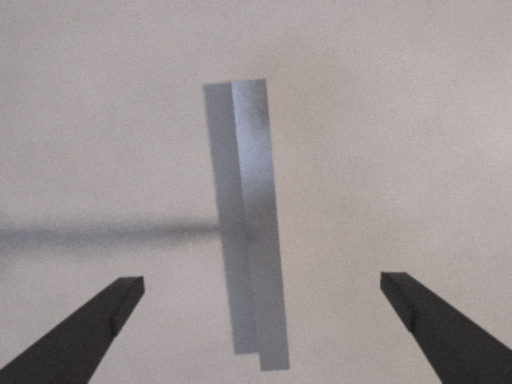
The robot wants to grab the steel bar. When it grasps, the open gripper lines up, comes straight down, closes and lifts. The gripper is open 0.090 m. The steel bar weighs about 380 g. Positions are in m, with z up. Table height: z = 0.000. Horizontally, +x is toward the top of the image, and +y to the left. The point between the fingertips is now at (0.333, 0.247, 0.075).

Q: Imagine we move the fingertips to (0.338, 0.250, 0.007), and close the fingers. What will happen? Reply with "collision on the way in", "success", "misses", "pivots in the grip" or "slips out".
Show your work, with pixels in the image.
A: Open fingertips: (176, 220) and (337, 217)
Their height above the table: 0.007 m
Way in: clear.
The fingers overlap it by 0.010 m from their tips.
Width at the pads: 0.016 m
Once gripped, the pads press on it head-on.
Weight: about 380 g
Center of mass: (263, 232), 0.008 m horizontally from the middle of where it's gripped
The pads can hold that.
Answer: success

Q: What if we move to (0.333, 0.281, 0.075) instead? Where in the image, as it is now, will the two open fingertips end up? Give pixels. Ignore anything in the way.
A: (58, 283) and (291, 279)

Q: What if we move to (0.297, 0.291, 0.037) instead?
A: (87, 314) and (264, 311)

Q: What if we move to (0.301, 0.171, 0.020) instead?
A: (319, 293) and (486, 290)

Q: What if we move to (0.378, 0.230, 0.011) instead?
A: (208, 150) and (380, 145)

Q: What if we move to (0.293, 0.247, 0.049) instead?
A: (166, 337) and (356, 335)
